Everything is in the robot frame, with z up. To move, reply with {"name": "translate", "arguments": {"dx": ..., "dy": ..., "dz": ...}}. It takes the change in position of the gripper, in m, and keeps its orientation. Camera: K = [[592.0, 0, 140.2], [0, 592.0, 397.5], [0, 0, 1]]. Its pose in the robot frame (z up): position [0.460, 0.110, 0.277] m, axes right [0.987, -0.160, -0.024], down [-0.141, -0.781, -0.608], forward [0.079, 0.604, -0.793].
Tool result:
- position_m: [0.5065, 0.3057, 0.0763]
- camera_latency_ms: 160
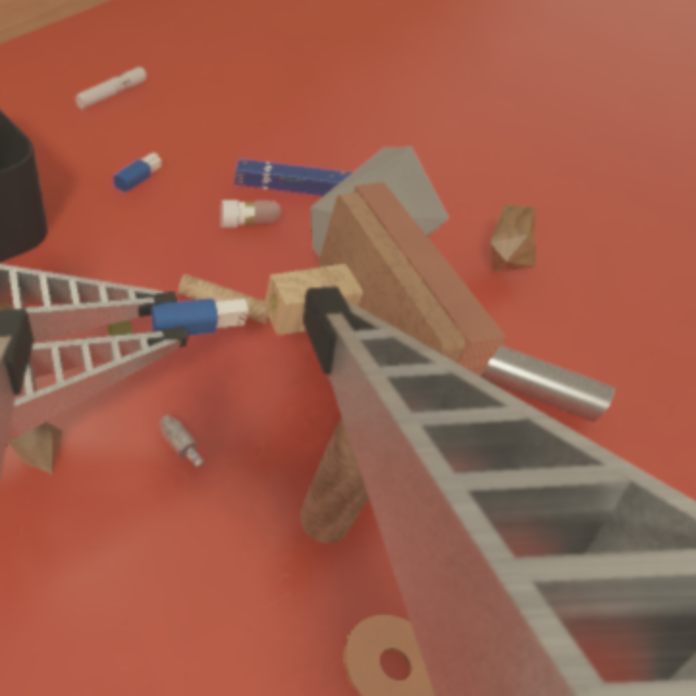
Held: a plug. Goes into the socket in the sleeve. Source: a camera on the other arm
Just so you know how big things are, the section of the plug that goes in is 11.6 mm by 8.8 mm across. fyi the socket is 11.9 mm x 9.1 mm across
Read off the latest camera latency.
160 ms
